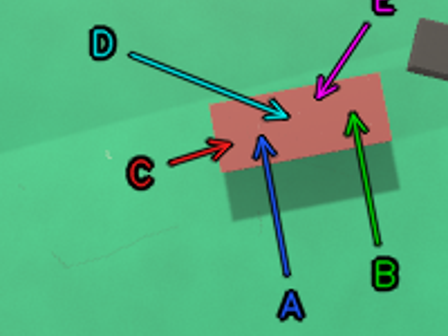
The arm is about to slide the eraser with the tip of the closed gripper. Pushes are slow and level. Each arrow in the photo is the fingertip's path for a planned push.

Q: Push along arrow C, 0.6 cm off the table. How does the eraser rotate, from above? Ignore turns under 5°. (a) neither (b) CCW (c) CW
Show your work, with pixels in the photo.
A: The push goes from (170, 163) to (229, 144).
In the photo, it goes mostly right.
The center of mass is at (301, 123).
The push's line passes through the center of mass.
Pushing right, through the center of mass, slides it with almost no turn.
Answer: a
